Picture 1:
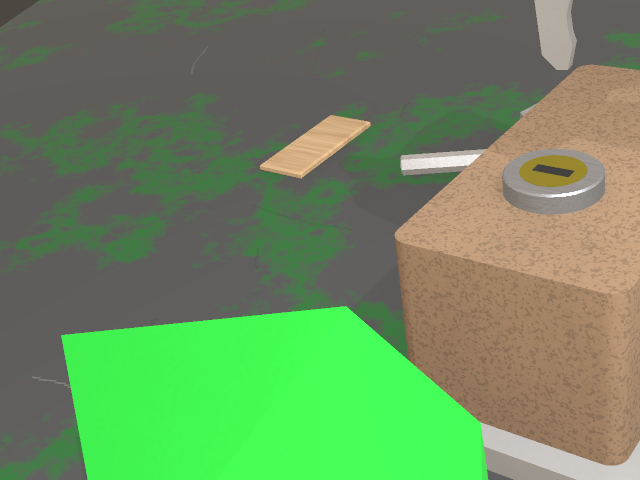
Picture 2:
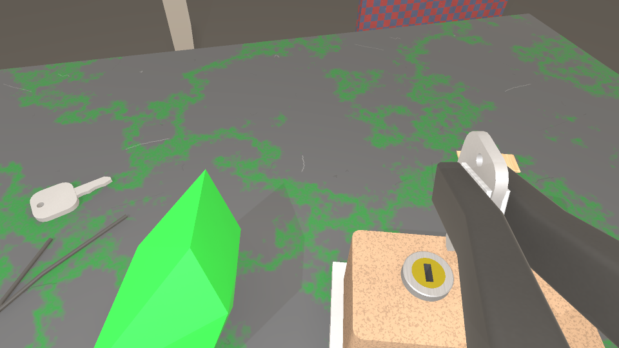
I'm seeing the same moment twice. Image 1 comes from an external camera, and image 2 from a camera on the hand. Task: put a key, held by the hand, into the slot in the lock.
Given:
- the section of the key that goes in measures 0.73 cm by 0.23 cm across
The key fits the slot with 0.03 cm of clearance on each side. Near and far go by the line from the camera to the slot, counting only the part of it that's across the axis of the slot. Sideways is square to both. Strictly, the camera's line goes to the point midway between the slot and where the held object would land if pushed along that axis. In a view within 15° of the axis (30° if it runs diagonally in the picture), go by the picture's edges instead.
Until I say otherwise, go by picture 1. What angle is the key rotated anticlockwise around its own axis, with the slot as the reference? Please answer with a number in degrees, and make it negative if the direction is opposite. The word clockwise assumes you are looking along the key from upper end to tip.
4

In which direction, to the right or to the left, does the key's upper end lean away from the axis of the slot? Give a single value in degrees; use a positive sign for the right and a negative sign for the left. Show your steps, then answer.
Tip at (564, 67)
10 mm back along its center line: (558, 17)
If it were straight, that would be at (563, 16)
The difference has a component of 5.7 px to the left
At about 5.6 px/mm, that's 5.7 / 5.6 = 1.0 mm
Its upper end leans asin(1.0 / 10) = 6° that way, so its tip points to the right
Answer: -6

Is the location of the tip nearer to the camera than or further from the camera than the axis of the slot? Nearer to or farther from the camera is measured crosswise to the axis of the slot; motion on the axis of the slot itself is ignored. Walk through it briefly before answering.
Picture 1: tip at (564, 67), slot at (553, 170)
Picture 2: tip at (450, 248), slot at (428, 272)
Let g be the gap along the axis, d the offset away from picture 1's camera, and s the offset to the right in picture 1
s ≈ 2.5 mm
In picture 1 it looks 19.3 mm out along the axis: 0.88 g + 0.47 d = 19.3
In picture 2 it looks 2.5 mm across the axis (right is positive): 0.56 d + 0.83 s = 2.5
Solving: g = 21.5 mm, d = 0.8 mm
Answer: Further

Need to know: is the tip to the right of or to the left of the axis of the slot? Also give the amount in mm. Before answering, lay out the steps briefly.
Tip at (564, 67), slot at (553, 170)
Gap along the axis ≈ 21.6 mm
Pushed straight in, it lands at (565, 168)
Its miss has a component of 13.0 px to the right
Scale that way ≈ 5.16 px/mm
Offset = 13.0 / 5.16 = 2.5 mm
Answer: Right, 2.5 mm
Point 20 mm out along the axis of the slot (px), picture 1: (551, 77)
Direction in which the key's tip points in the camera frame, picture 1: [0.23, 0.85, 0.48]
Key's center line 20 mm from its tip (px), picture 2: (465, 209)
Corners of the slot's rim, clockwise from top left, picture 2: (423, 263), (430, 264), (433, 282), (426, 281)
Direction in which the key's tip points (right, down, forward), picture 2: [0.00, 0.75, 0.66]
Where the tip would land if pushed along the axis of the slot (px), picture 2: (433, 277)
